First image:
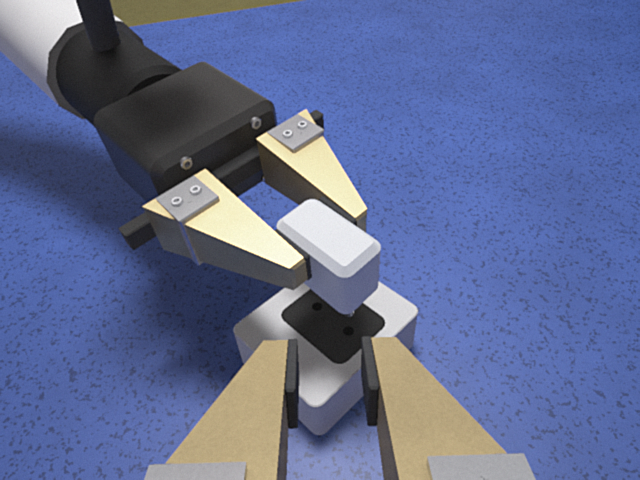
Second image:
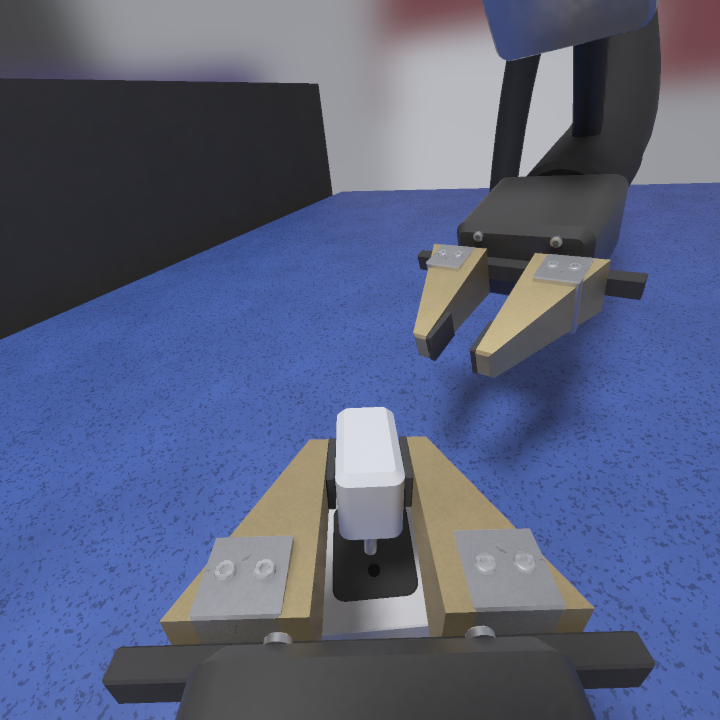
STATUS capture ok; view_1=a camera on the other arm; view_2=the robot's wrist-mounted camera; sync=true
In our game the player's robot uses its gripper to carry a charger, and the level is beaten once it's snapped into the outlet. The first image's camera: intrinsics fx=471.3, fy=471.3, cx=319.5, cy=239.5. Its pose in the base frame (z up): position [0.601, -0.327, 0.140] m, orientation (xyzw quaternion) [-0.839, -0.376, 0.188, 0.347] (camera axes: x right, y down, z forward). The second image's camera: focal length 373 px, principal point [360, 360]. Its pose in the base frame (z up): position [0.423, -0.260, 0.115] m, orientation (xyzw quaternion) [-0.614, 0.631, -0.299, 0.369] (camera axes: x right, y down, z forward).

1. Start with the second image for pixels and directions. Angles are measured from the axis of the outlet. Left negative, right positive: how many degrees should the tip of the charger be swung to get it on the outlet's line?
5°
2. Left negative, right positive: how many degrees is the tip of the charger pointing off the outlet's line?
-5°
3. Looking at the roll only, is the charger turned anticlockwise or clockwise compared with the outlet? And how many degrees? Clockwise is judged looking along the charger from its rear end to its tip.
0°
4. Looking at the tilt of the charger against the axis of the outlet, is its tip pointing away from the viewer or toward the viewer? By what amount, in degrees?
4° toward
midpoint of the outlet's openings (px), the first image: [332, 318]
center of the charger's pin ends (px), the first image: [331, 299]
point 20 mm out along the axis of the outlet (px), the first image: [330, 288]
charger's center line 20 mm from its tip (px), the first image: [329, 270]
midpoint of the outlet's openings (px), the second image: [372, 545]
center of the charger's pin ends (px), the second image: [368, 526]
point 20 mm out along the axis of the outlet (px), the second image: [367, 514]
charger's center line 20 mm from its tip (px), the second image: [368, 488]
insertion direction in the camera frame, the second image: [0.10, 0.83, 0.55]
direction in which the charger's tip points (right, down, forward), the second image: [0.02, 0.87, 0.48]
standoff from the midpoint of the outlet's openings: 12.9 mm
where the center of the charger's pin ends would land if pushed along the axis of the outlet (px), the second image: [371, 545]
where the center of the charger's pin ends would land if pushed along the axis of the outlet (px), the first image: [332, 318]
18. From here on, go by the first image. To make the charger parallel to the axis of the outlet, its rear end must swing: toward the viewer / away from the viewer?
away
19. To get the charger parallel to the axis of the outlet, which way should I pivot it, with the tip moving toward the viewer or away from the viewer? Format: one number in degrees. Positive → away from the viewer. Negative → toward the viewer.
-6
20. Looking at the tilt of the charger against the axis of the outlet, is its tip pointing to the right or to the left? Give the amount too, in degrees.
0°
